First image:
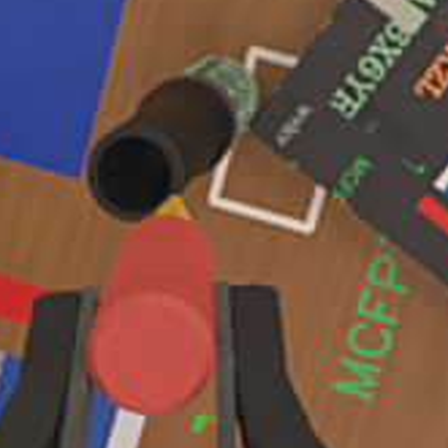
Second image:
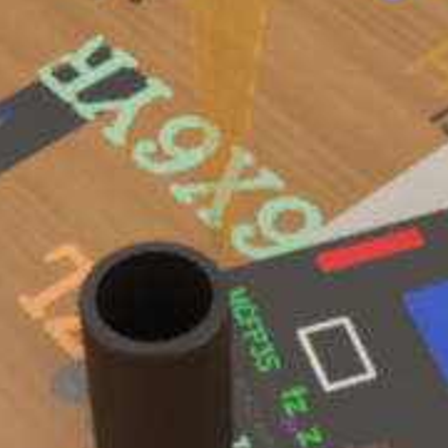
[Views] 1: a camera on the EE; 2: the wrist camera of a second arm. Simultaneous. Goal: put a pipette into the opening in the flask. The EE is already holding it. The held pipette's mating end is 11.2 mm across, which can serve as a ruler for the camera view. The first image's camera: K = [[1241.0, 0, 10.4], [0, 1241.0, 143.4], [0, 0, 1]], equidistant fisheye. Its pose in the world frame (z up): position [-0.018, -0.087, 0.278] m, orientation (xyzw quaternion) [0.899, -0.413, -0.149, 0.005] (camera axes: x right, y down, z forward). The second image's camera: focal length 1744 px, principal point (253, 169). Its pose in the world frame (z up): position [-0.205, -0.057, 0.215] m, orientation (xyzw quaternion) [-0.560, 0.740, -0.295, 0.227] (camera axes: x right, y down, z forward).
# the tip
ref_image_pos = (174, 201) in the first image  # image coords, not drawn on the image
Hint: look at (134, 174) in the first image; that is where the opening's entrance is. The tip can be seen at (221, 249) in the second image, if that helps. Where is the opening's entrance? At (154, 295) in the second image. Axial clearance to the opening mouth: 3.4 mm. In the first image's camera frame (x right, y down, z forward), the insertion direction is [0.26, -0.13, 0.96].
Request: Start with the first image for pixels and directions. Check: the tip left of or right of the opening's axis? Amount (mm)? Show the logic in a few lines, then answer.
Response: Tip at (174, 201), opening at (134, 174)
Gap along the axis ≈ 3.4 mm
Pushed straight in, it lands at (177, 198)
Its miss has a component of 43.6 px right
Scale that way ≈ 5.28 px/mm
Offset = 43.6 / 5.28 = 8.3 mm
Answer: 8.3 mm right
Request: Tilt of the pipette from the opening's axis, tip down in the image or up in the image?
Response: Down
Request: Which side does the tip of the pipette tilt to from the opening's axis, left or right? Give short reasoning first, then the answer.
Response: Tip at (174, 201)
50 mm back along its center line: (167, 253)
If it were straight, that would be at (128, 262)
The difference has a component of 38.5 px right
At about 6.82 px/mm, that's 38.5 / 6.82 = 5.6 mm
Its tail end leans asin(5.6 / 50) = 6° that way, so its tip points left
Answer: Left
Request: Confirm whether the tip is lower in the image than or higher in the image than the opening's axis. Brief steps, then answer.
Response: Tip at (174, 201), opening at (134, 174)
Gap along the axis ≈ 3.4 mm
Pushed straight in, it lands at (177, 198)
Its miss has a component of 22.2 px down in the image
Scale that way ≈ 5.27 px/mm
Offset = 22.2 / 5.27 = 4.2 mm
Answer: Lower
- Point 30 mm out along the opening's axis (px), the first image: (103, 203)
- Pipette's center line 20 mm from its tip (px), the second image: (224, 120)
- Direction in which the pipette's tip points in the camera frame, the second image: [-0.03, 0.77, 0.64]
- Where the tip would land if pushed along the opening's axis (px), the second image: (221, 268)
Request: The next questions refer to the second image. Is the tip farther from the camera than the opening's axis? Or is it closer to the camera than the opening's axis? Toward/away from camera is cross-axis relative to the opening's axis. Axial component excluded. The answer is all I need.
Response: Farther
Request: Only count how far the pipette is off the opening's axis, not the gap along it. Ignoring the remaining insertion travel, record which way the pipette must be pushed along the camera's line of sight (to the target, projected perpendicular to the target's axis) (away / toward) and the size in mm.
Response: Toward, 3.8 mm
